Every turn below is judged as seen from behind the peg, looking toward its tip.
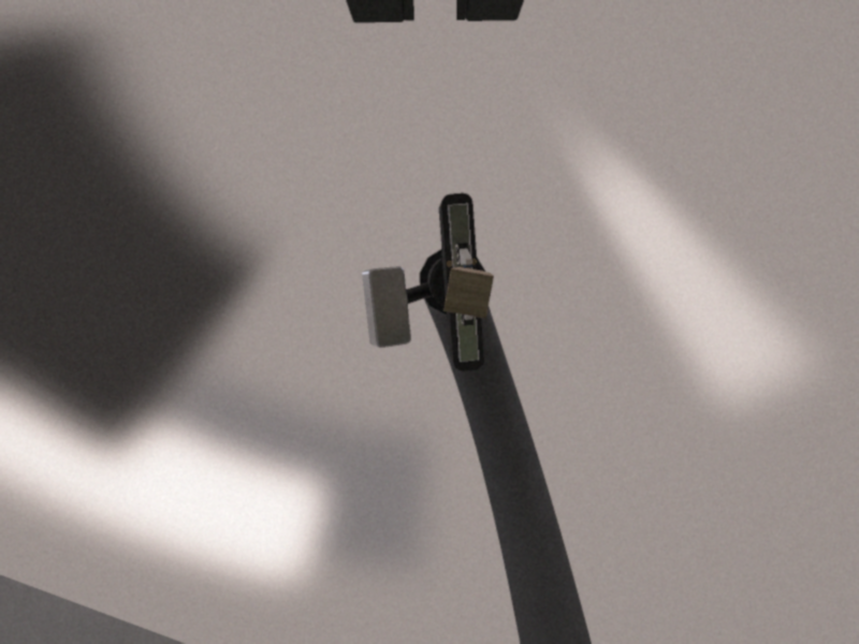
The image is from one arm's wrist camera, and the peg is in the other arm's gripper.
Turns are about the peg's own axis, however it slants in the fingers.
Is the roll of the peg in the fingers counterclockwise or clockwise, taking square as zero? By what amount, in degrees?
Counterclockwise, 14°

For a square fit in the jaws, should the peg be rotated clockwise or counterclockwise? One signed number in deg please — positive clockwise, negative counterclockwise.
+14
